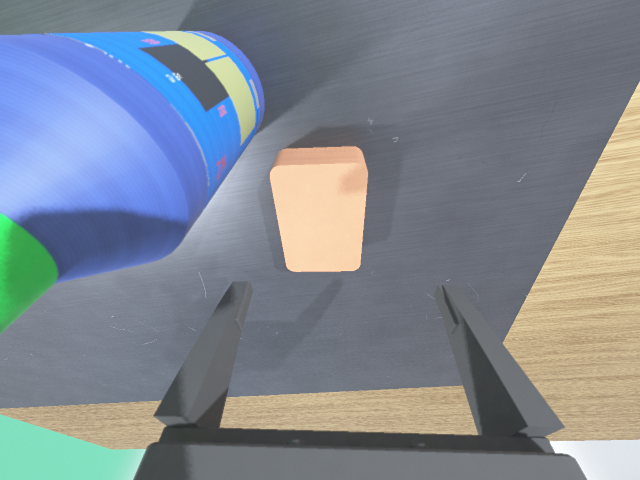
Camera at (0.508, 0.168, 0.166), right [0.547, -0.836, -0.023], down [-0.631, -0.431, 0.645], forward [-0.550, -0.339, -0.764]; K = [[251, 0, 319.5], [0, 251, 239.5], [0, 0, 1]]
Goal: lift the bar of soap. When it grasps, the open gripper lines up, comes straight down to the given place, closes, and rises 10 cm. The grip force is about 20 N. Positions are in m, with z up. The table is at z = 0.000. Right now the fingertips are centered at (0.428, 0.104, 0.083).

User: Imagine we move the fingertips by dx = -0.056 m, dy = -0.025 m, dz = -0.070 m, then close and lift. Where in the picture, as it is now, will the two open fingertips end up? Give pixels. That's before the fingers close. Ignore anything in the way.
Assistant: (270, 267) and (377, 269)

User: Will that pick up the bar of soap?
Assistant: No.

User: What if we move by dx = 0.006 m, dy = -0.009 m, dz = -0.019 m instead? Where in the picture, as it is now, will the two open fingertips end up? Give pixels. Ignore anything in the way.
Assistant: (277, 260) and (443, 262)

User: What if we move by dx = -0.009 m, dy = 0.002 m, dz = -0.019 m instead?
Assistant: (249, 267) and (409, 269)

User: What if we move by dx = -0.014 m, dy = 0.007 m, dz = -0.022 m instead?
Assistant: (240, 264) and (396, 267)

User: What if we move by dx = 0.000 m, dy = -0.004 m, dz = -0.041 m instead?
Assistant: (272, 239) and (418, 241)
